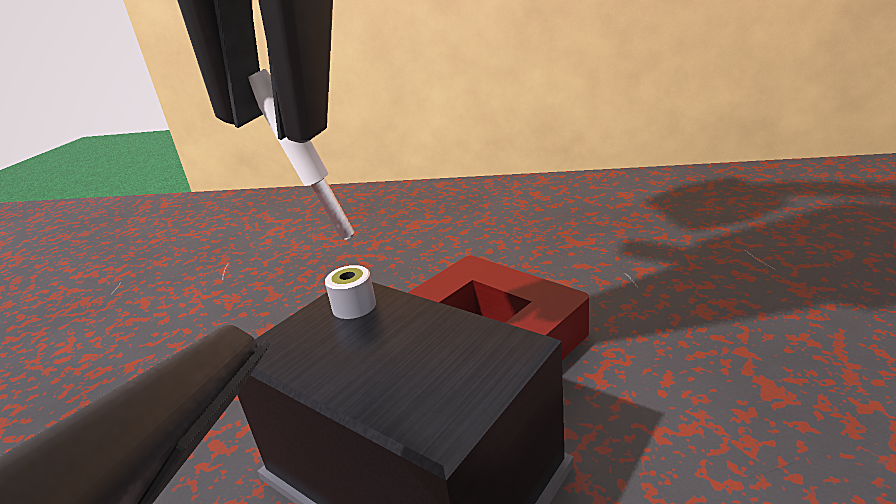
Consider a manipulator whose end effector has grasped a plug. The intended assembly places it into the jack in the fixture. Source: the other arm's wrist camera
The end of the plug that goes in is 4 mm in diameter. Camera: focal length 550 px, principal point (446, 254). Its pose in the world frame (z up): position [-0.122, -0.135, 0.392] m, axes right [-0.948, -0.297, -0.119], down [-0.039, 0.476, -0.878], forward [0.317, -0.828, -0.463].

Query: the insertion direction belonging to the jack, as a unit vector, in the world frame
[0.00, 0.00, -1.00]

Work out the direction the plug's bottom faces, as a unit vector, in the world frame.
[-0.26, -0.08, -0.96]

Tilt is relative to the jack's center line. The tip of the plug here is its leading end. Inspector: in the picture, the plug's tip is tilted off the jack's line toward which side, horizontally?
Right

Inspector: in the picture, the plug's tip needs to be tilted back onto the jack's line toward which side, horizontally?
Left

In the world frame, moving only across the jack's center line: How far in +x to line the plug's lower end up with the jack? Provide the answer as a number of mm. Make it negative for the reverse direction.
2.7

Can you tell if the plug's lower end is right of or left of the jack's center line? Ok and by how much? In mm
2.9 mm right

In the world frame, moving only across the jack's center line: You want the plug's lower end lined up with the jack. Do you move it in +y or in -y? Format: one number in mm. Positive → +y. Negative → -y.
1.1

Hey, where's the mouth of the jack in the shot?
(347, 275)

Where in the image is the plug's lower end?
(348, 236)

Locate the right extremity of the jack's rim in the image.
(354, 274)

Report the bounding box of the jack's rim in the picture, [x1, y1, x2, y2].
[339, 271, 354, 279]

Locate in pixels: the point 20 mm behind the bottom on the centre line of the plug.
(312, 172)

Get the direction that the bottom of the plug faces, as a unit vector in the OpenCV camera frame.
[0.39, 0.81, 0.43]

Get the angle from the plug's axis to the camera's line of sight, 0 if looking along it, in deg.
71

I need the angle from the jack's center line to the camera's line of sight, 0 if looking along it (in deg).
62

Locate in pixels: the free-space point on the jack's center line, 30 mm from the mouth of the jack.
(323, 175)

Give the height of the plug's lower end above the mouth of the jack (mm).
12.0

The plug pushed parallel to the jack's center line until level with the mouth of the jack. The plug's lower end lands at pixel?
(357, 274)
